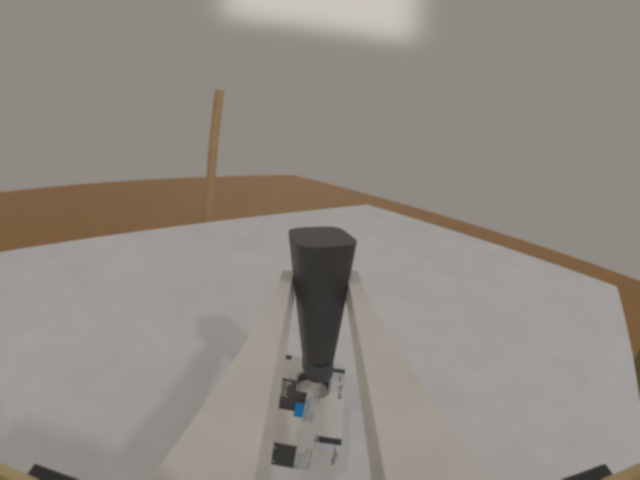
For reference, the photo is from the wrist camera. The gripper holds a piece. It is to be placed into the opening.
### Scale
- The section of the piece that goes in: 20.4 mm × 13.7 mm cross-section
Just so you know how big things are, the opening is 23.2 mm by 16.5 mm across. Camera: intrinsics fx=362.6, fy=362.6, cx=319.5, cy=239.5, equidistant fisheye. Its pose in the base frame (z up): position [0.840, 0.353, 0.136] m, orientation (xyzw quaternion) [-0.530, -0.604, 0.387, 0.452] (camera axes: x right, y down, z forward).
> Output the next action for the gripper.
Swing the piece's back end 6.1 deg right, pivoting on its bottom. Twist it 21.1 deg clockwise, as seen from its back end. Shift the piece 1.0 mm left and 2.1 mm closer to the camera. Then guide it straight in.
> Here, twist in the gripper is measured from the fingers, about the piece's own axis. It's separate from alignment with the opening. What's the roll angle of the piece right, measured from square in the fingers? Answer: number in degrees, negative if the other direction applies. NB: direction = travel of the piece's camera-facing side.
16.0
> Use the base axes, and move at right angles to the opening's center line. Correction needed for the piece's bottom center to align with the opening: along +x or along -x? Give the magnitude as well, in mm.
2.0 mm +x
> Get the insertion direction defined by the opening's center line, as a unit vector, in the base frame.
[0.00, 0.00, -1.00]
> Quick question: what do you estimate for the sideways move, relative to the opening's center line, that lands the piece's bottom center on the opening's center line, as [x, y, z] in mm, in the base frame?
[2.0, -1.1, 0.0]
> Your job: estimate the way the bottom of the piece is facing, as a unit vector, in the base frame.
[0.00, 0.11, -0.99]
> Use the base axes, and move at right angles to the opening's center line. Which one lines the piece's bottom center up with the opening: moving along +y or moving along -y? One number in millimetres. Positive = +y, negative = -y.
-1.1
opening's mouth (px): (313, 383)
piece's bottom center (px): (317, 371)
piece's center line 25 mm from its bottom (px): (318, 329)
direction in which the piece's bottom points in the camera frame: [-0.03, 0.96, 0.29]
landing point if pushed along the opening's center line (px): (315, 381)
